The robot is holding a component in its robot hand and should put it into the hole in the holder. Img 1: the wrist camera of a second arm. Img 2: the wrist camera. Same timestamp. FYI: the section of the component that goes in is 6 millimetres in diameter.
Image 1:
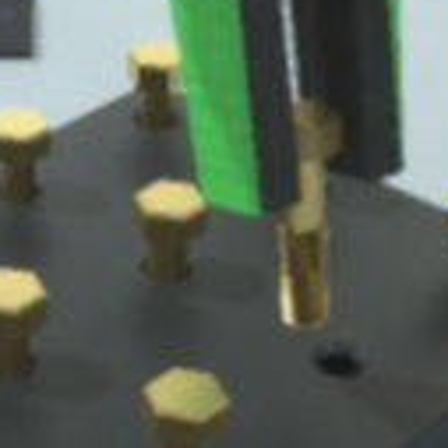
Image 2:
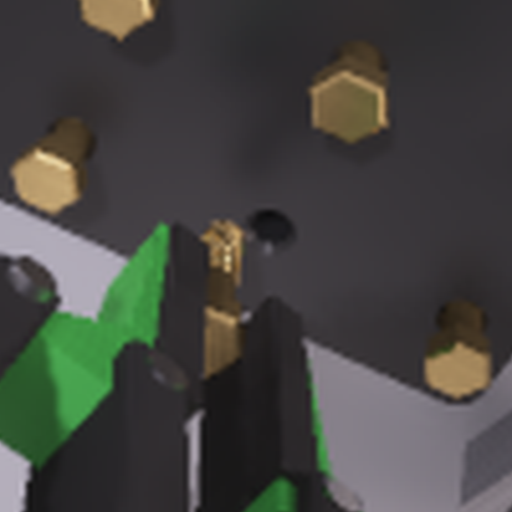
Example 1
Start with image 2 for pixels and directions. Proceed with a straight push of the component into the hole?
No. Tilt the component's back end 4° left and 11° away from the camera, pivoting on its tip. Shift the component 6 mm right and 3 mm away from the camera. Then slide it straight in.
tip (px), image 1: (306, 320)
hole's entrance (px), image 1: (340, 360)
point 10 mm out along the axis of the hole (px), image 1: (348, 300)
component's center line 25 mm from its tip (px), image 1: (299, 144)
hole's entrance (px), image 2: (270, 231)
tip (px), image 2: (223, 238)
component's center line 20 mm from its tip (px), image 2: (210, 306)
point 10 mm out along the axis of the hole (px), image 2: (257, 270)
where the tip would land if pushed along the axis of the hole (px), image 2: (236, 204)
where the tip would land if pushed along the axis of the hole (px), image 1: (300, 373)
